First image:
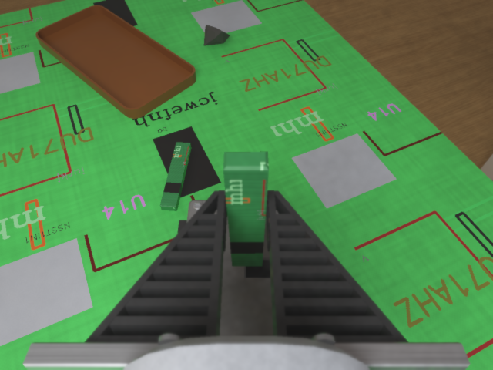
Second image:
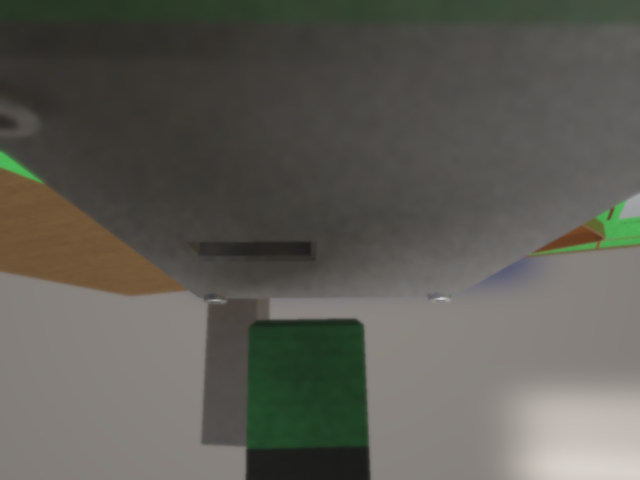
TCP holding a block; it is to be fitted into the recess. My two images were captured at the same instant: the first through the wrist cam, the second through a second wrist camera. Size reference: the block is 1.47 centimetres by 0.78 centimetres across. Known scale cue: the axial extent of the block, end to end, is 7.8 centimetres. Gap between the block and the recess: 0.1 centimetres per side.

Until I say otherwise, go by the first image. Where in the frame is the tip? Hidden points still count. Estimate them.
[247, 259]

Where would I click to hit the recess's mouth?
[261, 268]

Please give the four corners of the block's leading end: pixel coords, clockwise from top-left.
[234, 254], [259, 254], [260, 265], [234, 265]

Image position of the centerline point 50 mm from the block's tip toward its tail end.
[246, 205]

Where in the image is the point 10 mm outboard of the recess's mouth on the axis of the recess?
[262, 259]

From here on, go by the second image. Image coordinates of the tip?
[306, 321]

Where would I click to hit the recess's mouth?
[251, 252]

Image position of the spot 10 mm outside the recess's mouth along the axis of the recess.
[249, 324]

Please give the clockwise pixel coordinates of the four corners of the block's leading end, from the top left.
[257, 319], [355, 318], [351, 323], [261, 324]

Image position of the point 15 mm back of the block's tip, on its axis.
[307, 440]

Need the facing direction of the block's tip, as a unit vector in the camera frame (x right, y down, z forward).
[-0.02, -0.96, 0.27]

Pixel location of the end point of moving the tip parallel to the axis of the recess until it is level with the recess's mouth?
[306, 252]

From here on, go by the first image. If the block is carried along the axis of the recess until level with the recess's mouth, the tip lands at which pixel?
[247, 267]

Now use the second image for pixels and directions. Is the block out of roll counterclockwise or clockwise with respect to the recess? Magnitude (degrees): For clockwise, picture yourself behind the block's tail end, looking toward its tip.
0 degrees

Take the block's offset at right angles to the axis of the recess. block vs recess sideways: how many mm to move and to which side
8 mm, left

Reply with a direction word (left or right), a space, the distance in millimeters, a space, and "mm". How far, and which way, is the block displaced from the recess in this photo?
right 8 mm

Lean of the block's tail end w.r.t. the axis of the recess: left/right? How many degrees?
0 degrees

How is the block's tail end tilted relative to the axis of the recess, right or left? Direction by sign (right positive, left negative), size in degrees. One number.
0

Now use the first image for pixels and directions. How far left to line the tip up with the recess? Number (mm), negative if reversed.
-8

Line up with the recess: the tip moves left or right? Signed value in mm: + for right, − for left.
8
